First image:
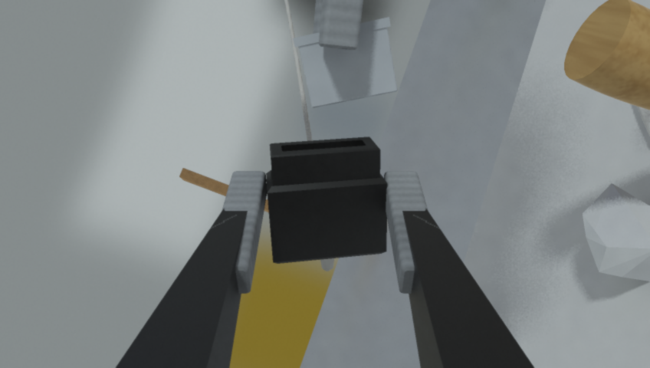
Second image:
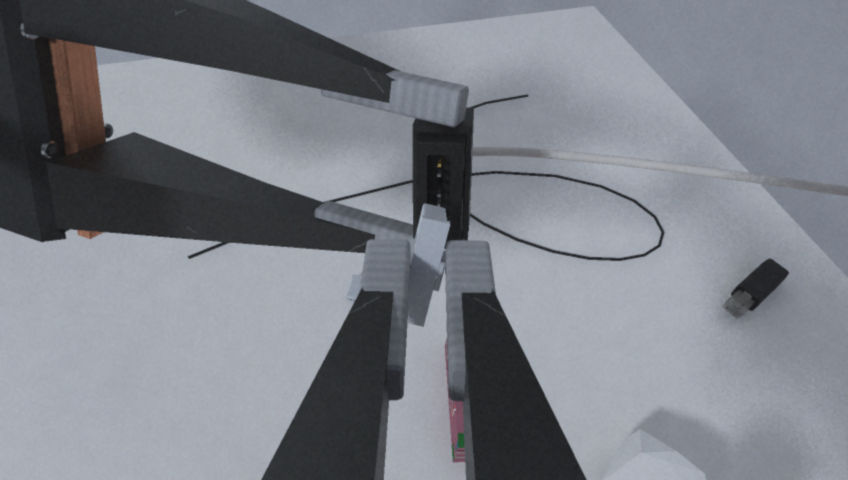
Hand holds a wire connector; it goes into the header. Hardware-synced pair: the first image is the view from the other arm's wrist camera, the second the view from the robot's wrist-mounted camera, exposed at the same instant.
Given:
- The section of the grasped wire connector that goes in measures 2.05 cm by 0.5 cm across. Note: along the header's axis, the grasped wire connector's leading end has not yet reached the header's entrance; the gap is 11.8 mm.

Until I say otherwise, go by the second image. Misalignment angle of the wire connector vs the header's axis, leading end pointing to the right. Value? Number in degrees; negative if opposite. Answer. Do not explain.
-3.1

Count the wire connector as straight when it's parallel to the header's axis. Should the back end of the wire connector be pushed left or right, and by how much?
Left, 3.1°

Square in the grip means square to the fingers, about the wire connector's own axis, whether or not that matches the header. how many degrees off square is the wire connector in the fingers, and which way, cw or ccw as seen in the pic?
12.7° cw

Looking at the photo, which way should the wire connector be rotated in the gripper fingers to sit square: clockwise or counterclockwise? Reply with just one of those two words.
counterclockwise

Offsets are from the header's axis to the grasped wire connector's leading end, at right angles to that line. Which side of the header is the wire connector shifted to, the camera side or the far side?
The far side, 7.9 mm.

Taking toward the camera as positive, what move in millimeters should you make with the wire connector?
7.9 mm

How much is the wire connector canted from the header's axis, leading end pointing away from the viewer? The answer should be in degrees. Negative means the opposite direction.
10.2

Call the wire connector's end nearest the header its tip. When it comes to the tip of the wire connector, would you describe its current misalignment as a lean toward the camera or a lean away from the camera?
Away

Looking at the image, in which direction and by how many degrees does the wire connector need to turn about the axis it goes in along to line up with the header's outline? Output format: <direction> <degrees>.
counterclockwise 12.7

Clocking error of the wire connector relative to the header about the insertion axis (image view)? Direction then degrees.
CW 12.7 deg
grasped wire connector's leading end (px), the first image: [354, 98]
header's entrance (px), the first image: [323, 145]
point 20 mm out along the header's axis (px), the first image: [320, 63]
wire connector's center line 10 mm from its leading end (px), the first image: [346, 56]
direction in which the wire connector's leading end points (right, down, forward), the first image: [0.21, 0.93, 0.29]
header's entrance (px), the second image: [438, 198]
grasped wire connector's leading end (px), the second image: [423, 249]
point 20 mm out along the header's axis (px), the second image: [430, 234]
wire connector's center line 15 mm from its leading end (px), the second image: [423, 271]
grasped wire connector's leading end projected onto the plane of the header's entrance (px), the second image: [428, 227]
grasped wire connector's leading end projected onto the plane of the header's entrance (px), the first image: [354, 145]

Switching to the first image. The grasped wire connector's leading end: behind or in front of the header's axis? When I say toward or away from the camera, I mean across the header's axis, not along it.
in front

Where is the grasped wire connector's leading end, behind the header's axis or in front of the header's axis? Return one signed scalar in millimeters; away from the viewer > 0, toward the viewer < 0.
-1.0
